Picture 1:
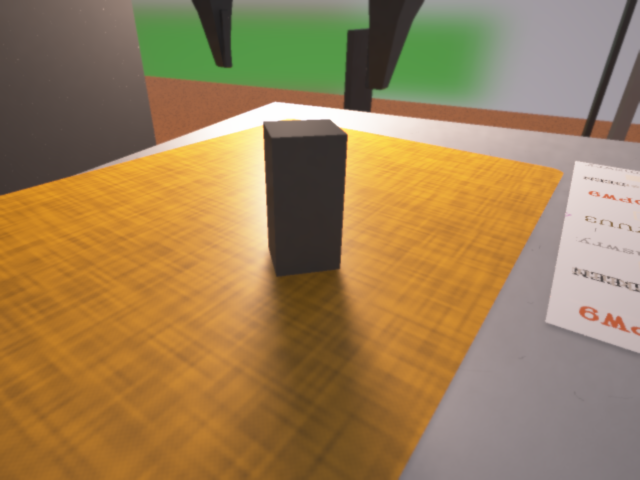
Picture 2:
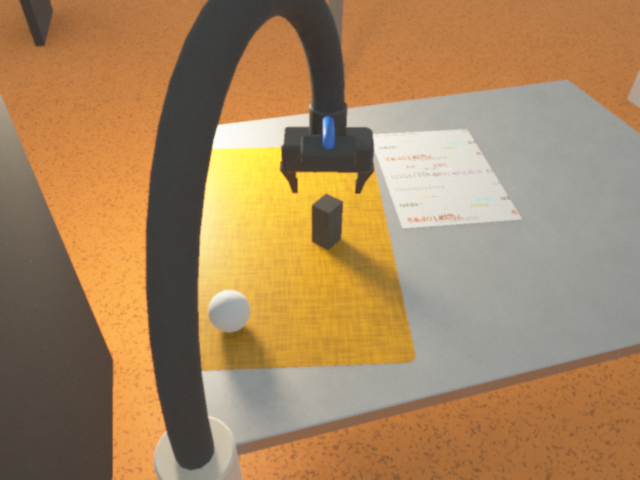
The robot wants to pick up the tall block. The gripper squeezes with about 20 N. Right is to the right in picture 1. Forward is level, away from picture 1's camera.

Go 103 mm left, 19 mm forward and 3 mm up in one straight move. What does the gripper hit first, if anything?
Nothing
